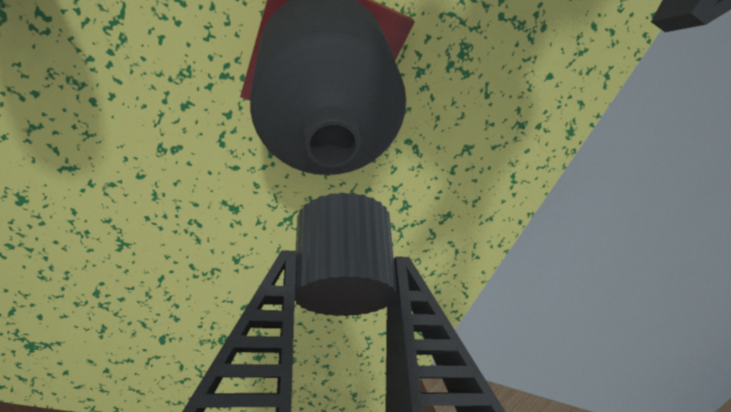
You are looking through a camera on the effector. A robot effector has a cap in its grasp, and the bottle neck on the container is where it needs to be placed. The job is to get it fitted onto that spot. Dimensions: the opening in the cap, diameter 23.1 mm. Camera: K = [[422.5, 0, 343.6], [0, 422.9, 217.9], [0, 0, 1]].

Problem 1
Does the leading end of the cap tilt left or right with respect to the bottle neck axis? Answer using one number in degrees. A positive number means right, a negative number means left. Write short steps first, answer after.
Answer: Leading end at x=343, y=219
20 mm back along its center line: x=344, y=278
If it were straight, that would be at x=349, y=268
The difference has a component of 5.6 px left
At about 3.55 px/mm, that's 5.6 / 3.55 = 1.6 mm
Its rear end leans asin(1.6 / 20) = 5° that way, so its leading end points right
Answer: 5
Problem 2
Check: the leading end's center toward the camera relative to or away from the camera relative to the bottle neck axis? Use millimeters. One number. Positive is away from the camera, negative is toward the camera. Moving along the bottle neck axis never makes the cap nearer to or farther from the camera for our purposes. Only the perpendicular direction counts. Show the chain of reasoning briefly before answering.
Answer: Leading end at x=343, y=219, bottle neck at x=332, y=145
Gap along the axis ≈ 48.1 mm
Pushed straight on, it lands at x=333, y=137
Its miss has a component of 7.6 px toward the camera
Scale that way ≈ 2.16 px/mm
Offset = 7.6 / 2.16 = 3.5 mm
Answer: -3.5
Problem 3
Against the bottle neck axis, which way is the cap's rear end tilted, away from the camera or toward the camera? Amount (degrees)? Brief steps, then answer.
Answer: If it were straight, the cap would be seen about 43° from end-on
It's seen about 57° from end-on
Its rear end leans 57 - 43 = 14° away from the camera, so its leading end points toward the camera
Answer: away, 14°
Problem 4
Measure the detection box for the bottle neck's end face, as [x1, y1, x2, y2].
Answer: [305, 121, 359, 167]
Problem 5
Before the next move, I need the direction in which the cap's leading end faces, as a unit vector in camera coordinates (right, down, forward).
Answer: [-0.02, -0.84, 0.54]
